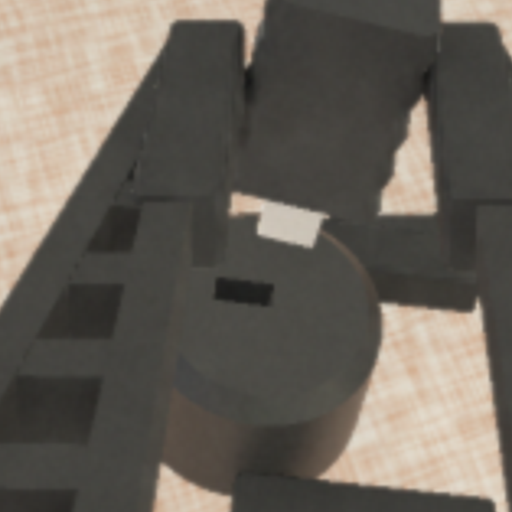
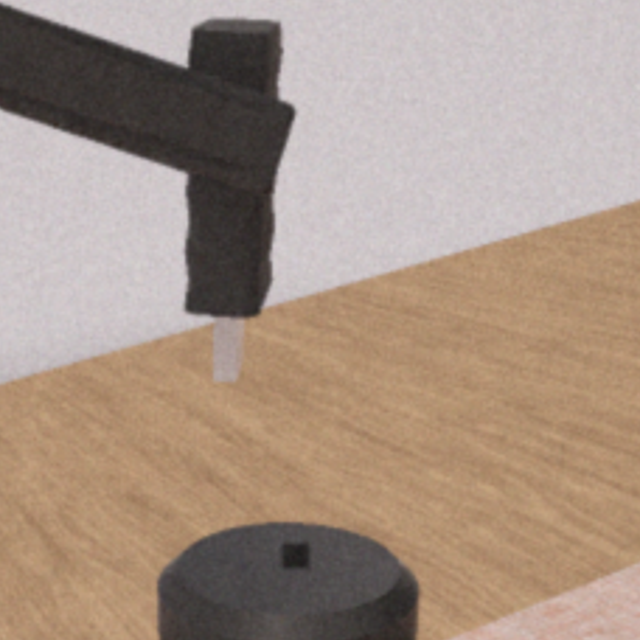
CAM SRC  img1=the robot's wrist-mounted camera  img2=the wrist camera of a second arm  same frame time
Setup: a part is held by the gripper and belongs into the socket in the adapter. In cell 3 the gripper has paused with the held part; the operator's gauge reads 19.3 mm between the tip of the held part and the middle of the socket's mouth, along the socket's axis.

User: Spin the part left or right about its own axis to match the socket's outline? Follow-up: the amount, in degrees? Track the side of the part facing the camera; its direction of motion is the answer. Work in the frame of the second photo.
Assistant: Right, 5°

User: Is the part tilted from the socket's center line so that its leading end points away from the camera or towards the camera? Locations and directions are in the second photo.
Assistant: Away

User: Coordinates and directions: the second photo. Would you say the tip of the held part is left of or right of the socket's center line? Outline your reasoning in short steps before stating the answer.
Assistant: Leading end at (227, 372), socket at (296, 555)
Gap along the axis ≈ 19.3 mm
Pushed straight in, it lands at (227, 562)
Its miss has a component of 68.3 px left
Scale that way ≈ 10.09 px/mm
Offset = 68.3 / 10.09 = 6.8 mm
=> Left

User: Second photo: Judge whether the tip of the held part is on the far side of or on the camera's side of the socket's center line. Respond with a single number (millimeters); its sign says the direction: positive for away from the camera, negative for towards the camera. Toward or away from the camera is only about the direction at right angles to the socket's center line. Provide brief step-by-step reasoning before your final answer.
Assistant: The second photo: leading end at (227, 372), socket at (296, 555)
The first photo: leading end at (285, 232), socket at (243, 291)
Let g be the gap along the axis, d the offset away from the second photo's camera, and s the offset to the right in the second photo
s ≈ -6.8 mm
In the second photo it looks 16.8 mm out along the axis: 0.91 g + 0.41 d + 0.01 s = 16.8
In the first photo it looks 2.7 mm across the axis (right is positive): -0.99 d - 0.12 s = 2.7
Solving: g = 19.4 mm, d = -1.9 mm
=> -1.9
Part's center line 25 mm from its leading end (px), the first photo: (345, 42)
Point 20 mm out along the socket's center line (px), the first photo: (270, 168)
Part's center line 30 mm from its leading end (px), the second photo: (238, 31)
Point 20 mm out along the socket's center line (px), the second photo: (300, 361)
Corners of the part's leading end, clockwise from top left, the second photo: (220, 362), (242, 364), (235, 383), (212, 381)
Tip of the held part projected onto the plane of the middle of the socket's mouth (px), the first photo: (258, 350)
